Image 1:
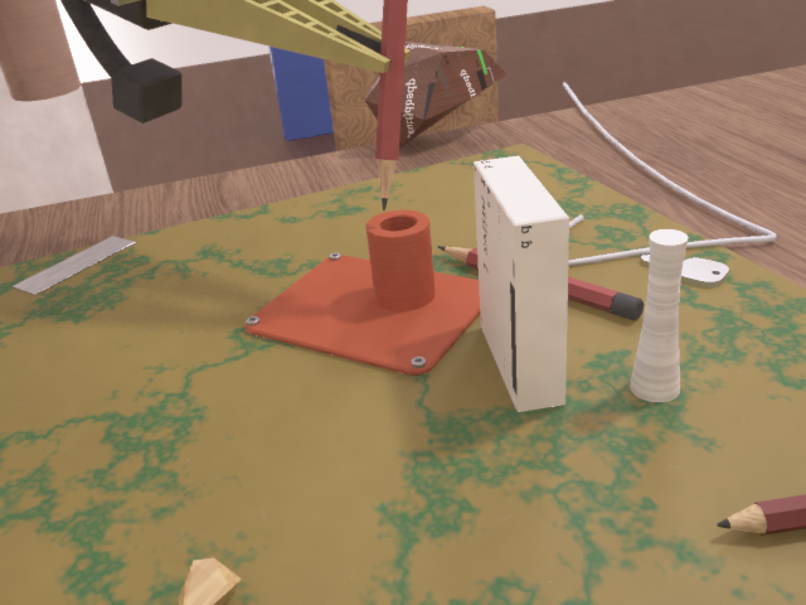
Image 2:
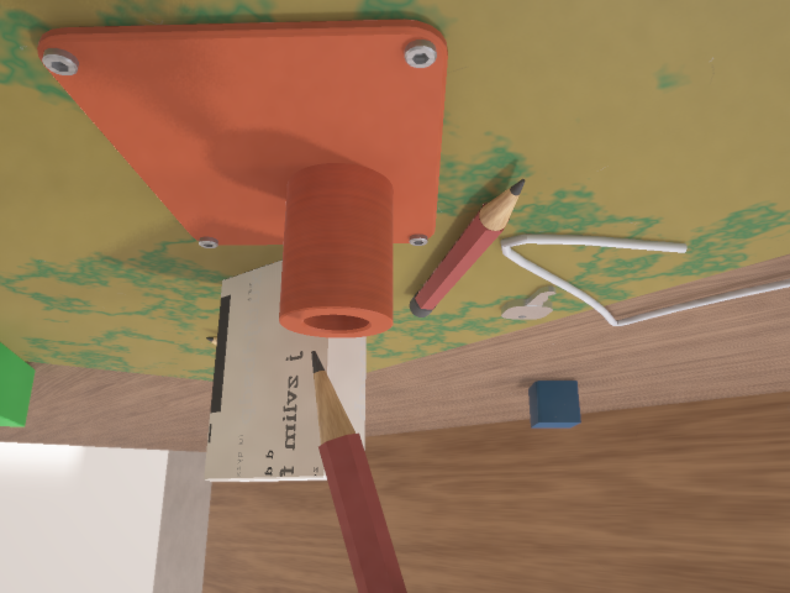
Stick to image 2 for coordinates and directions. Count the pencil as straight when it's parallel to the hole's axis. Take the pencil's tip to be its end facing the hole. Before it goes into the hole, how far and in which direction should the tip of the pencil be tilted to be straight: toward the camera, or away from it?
3° toward the camera

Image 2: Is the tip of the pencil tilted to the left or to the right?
The tip is tilted to the left.

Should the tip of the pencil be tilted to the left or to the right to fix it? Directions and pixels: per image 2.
The tip should be tilted to the right.

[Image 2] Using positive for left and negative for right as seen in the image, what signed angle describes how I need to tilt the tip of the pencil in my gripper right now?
-18°

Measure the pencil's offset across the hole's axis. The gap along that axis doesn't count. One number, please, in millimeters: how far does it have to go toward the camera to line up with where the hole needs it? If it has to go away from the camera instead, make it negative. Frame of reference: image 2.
-2.5 mm

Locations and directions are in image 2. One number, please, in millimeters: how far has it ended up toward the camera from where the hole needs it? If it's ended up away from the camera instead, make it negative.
+2.5 mm

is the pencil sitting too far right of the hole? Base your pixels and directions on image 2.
no

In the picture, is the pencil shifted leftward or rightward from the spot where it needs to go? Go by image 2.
It's shifted leftward.
